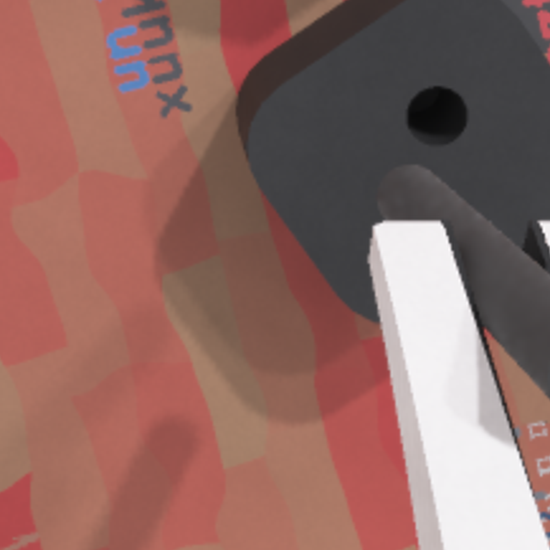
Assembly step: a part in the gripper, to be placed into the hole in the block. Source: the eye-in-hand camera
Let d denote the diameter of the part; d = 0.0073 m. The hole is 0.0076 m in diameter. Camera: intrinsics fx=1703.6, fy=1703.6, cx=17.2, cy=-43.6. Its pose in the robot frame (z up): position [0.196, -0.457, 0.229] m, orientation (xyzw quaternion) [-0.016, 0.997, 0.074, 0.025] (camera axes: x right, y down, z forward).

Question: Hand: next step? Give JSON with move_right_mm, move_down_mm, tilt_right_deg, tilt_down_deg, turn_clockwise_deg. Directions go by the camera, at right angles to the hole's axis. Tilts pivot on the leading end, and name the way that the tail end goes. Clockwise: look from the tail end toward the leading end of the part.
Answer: {"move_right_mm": 7.3, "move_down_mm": -3.5, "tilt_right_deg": -3, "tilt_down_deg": 4, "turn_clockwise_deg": 0}
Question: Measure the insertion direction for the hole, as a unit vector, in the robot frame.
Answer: [0.00, 0.00, -1.00]
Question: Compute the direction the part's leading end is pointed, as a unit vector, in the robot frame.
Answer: [0.05, 0.07, -1.00]
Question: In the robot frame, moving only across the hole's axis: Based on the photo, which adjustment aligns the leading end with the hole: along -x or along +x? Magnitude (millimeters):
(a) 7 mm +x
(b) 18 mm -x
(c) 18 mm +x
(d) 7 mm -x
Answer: d
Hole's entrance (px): [437, 116]
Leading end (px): [409, 196]
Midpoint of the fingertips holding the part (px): [486, 234]
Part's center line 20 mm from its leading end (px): [455, 241]
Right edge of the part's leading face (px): [442, 197]
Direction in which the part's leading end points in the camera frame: [0.00, -0.08, 1.00]
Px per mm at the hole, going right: 8.1
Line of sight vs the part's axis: 18 degrees
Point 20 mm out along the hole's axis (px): [470, 158]
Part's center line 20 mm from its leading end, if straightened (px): [444, 254]
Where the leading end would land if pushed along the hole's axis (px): [376, 142]
